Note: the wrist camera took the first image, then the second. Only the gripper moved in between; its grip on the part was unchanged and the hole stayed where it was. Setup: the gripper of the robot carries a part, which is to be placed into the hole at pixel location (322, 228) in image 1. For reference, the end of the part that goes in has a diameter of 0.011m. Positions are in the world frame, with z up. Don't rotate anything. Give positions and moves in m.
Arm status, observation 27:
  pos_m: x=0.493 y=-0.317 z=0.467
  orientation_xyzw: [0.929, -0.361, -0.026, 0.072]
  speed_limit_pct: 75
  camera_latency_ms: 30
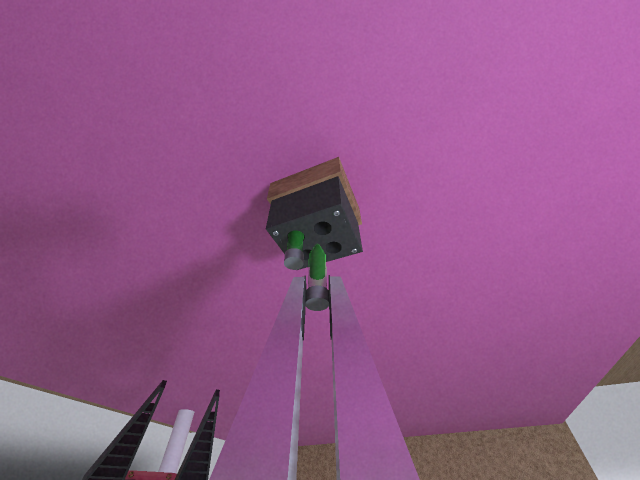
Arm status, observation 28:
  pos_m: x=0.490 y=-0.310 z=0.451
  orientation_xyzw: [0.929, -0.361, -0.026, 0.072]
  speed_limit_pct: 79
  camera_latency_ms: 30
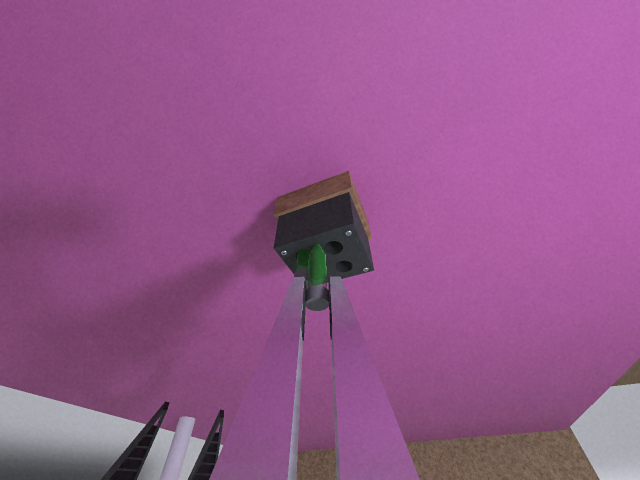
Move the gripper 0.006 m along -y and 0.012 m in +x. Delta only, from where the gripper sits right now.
x=0.012 y=-0.006 z=0.000
